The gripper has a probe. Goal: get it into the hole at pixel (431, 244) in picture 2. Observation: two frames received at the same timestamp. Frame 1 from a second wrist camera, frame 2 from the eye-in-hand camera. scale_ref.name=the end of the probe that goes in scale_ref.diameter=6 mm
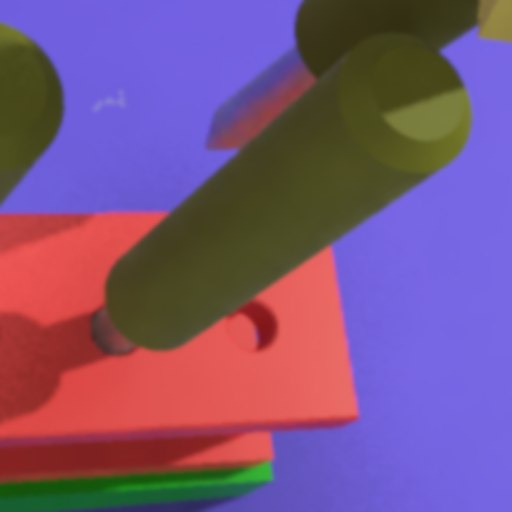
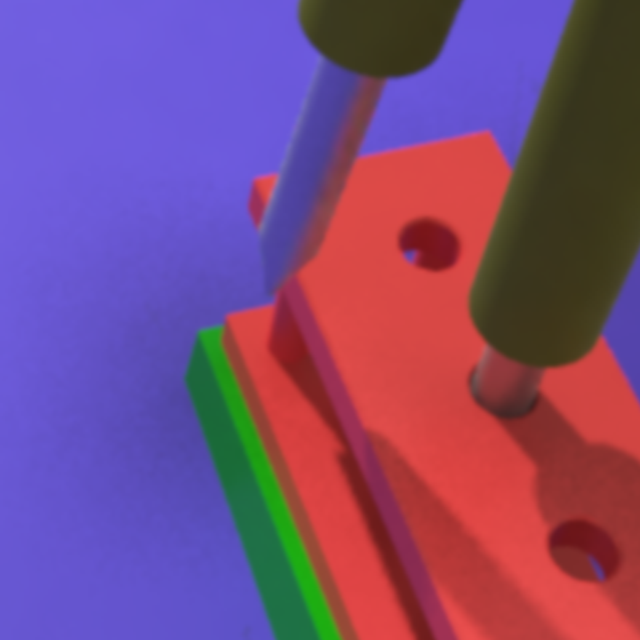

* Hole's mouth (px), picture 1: (252, 324)
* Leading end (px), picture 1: (207, 146)
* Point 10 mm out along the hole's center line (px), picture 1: (286, 302)
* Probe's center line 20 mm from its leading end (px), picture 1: (274, 96)
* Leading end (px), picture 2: (269, 292)
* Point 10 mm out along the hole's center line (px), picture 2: (450, 184)
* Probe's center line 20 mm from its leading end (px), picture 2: (317, 164)
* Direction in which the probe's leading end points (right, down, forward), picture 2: [-0.11, 0.64, 0.76]
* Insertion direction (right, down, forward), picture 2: [-0.02, 0.64, 0.76]
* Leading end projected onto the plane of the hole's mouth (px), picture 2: (260, 331)
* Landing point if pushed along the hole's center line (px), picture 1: (187, 165)
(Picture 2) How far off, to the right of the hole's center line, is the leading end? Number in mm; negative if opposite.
-14.0
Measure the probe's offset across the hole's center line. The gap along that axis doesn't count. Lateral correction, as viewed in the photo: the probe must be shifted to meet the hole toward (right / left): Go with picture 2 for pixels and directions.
Right
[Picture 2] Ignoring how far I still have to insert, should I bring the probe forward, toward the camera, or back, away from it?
I should bring it back.
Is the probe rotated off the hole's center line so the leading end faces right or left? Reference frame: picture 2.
Left
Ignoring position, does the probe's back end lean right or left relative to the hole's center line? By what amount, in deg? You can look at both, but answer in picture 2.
5° right
